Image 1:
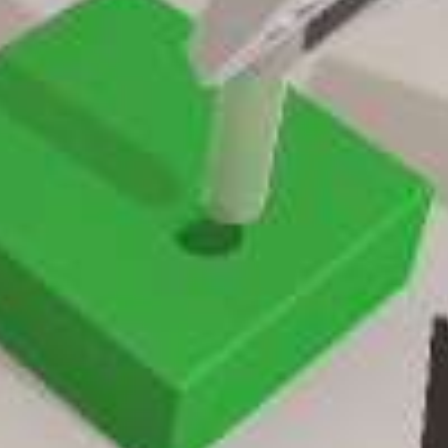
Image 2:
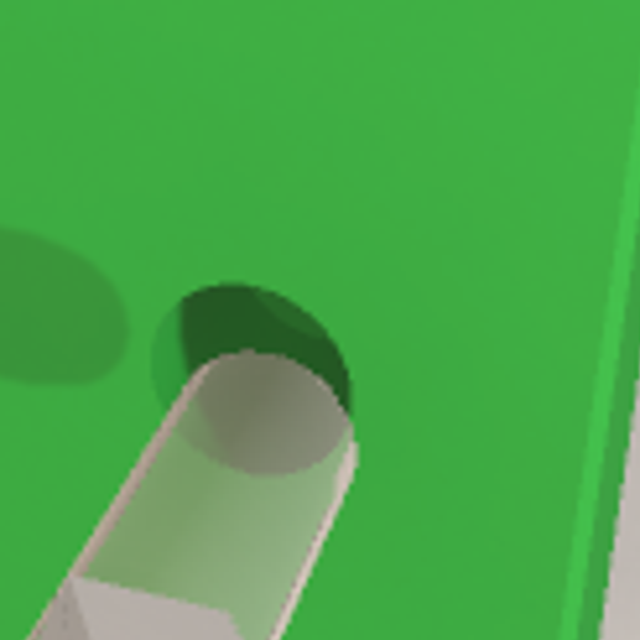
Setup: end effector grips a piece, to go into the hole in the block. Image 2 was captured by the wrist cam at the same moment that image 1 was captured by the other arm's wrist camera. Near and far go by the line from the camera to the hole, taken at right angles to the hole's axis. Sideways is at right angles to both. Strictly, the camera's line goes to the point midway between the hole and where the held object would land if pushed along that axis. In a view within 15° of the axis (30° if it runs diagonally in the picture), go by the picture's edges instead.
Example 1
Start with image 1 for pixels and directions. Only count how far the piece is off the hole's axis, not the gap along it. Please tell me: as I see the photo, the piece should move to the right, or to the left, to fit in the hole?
To the left
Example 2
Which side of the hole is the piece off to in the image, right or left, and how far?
Right, 3.4 mm
